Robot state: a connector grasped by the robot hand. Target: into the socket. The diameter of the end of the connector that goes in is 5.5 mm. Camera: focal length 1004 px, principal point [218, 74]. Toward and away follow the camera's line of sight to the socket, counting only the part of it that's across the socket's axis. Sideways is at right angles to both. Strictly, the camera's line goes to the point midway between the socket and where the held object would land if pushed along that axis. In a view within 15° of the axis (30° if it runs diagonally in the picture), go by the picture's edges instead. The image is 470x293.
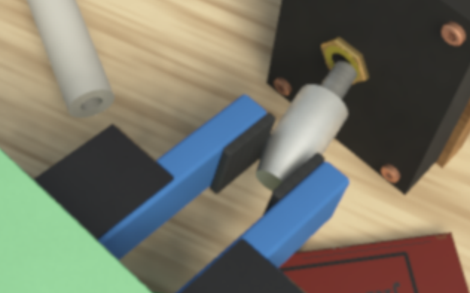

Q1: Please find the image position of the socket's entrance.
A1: [342, 63]

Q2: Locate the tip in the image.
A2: [347, 67]

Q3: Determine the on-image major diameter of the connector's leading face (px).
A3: 17

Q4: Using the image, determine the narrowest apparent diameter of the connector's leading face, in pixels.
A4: 9

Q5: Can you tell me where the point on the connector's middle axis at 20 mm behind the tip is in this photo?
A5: [303, 133]

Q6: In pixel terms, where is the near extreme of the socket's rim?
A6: [347, 58]

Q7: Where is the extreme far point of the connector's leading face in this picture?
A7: [344, 71]

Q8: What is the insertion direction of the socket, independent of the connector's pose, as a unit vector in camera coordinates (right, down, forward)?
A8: [0.68, -0.60, 0.42]

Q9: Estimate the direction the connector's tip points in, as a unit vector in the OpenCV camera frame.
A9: [0.53, -0.70, 0.47]

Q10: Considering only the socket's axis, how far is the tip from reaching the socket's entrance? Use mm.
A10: 2.2 mm

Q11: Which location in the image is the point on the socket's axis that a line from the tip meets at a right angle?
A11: [336, 69]

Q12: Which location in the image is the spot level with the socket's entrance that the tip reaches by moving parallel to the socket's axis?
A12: [353, 61]

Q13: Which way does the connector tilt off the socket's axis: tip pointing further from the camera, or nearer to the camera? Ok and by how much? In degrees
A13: 3° further

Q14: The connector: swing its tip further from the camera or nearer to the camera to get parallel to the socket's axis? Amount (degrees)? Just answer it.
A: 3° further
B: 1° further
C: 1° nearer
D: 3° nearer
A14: D

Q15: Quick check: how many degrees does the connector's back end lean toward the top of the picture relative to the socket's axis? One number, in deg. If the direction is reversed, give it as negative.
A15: -11

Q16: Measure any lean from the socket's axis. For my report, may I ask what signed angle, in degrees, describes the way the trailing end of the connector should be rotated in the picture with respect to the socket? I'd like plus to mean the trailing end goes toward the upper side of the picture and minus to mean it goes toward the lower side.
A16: +11°

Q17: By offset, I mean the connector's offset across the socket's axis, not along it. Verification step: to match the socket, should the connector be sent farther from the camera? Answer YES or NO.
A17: YES

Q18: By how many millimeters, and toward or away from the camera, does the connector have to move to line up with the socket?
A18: 4.1 mm away from the camera.

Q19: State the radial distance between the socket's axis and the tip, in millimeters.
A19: 4.4
